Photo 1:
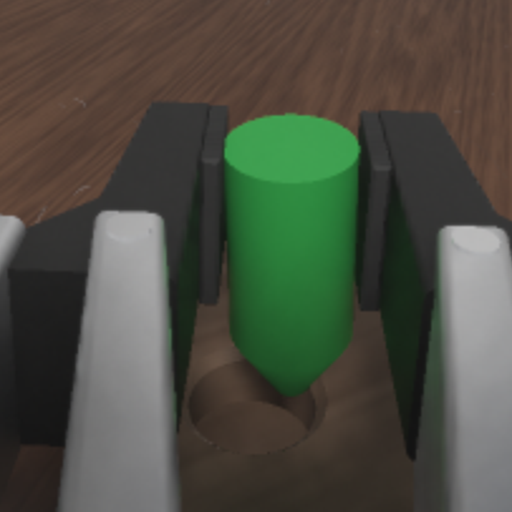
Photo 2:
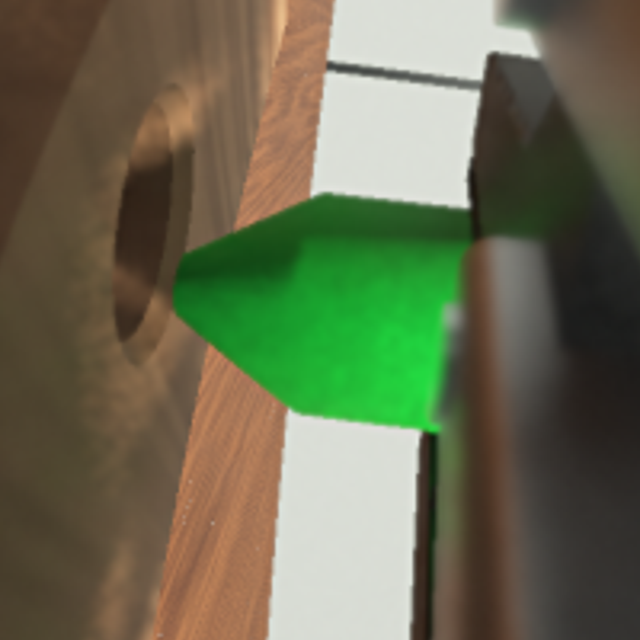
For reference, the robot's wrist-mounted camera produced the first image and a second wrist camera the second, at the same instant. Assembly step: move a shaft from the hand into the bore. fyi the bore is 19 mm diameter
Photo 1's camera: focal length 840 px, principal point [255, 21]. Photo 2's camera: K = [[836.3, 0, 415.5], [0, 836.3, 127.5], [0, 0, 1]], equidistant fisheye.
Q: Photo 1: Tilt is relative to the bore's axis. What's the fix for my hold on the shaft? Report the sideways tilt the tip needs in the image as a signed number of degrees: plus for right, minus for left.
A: -3°
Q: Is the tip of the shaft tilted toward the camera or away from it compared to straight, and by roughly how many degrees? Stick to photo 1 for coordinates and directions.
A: Away from the camera, 4°
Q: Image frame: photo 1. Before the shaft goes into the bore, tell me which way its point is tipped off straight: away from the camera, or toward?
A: Away
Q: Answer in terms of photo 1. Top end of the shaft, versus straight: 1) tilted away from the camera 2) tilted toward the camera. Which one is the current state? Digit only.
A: 2
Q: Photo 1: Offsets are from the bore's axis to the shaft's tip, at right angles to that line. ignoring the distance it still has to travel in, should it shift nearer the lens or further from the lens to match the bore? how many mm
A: nearer the lens, 1.1 mm
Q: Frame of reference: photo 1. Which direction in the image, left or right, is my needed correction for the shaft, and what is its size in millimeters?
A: Left, 5.6 mm
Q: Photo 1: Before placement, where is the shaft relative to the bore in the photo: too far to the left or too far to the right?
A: It's too far to the right.
